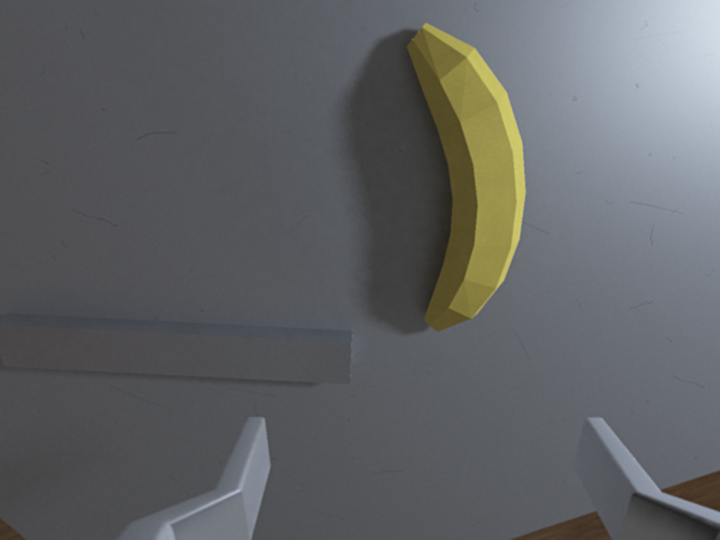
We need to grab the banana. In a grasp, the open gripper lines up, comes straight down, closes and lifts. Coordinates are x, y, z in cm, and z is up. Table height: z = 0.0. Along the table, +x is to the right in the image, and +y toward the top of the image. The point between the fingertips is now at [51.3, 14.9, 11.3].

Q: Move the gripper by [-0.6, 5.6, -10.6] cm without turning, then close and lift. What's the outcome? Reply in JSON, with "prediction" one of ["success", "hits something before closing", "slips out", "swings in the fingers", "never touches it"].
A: {"prediction": "hits something before closing"}

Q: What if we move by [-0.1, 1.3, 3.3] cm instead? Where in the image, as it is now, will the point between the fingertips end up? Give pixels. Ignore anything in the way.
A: [438, 510]

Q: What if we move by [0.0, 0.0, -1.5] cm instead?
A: [417, 411]

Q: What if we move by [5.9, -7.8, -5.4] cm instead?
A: [523, 486]

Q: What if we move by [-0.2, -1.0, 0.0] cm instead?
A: [414, 468]

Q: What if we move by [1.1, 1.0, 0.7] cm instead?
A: [465, 436]

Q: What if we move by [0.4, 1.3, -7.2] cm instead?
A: [415, 299]

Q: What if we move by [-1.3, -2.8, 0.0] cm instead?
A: [379, 509]

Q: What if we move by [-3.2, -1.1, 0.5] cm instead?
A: [316, 482]
